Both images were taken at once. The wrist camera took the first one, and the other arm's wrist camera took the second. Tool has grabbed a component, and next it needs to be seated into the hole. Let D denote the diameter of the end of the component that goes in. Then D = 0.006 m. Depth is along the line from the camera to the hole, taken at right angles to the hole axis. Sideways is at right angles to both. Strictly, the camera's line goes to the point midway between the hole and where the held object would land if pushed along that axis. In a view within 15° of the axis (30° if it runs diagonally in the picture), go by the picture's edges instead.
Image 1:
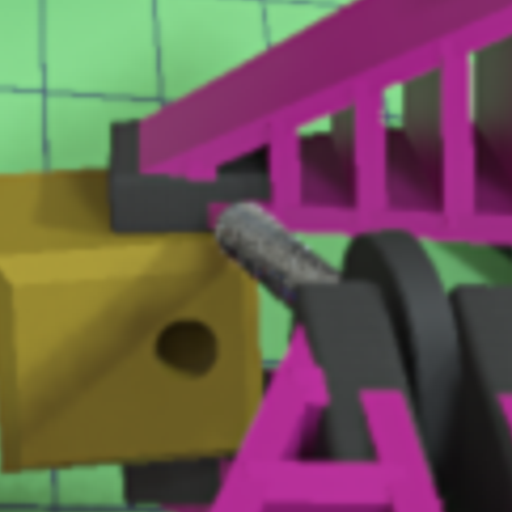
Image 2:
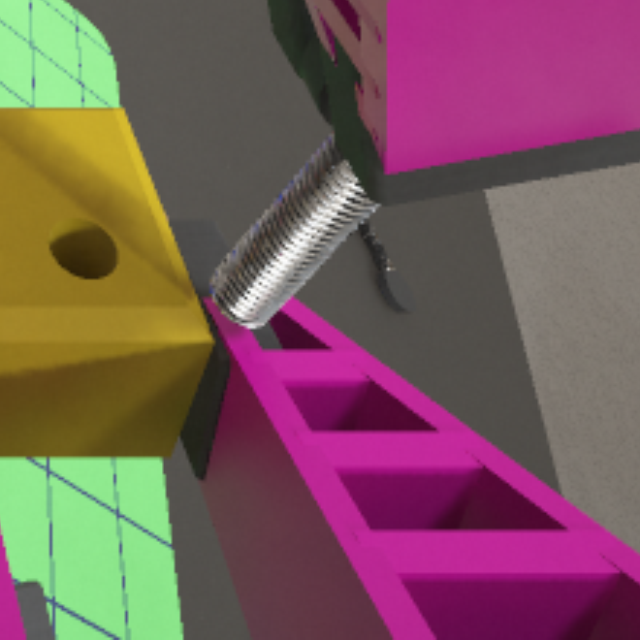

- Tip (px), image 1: (240, 229)
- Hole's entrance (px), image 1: (186, 350)
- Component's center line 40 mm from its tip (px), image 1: (411, 374)
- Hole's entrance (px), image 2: (83, 248)
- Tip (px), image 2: (238, 298)
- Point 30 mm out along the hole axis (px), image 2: (135, 38)
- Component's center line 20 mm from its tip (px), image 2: (335, 191)
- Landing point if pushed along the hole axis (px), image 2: (235, 304)
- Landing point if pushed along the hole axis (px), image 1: (238, 224)
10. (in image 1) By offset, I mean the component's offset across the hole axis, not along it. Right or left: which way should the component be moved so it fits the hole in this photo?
left
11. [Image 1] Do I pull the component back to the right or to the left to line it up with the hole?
left
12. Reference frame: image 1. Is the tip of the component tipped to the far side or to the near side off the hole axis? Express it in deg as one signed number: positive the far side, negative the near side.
5
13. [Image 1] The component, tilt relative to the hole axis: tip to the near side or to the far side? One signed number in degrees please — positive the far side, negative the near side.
5
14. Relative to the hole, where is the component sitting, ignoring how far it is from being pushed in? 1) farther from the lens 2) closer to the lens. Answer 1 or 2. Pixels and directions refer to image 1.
2
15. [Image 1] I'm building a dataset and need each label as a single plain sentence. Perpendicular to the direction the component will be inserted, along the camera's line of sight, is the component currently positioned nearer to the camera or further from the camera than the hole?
It is positioned nearer to the camera.
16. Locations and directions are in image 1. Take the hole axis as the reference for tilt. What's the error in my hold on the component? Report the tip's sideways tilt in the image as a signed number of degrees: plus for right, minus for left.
-10°
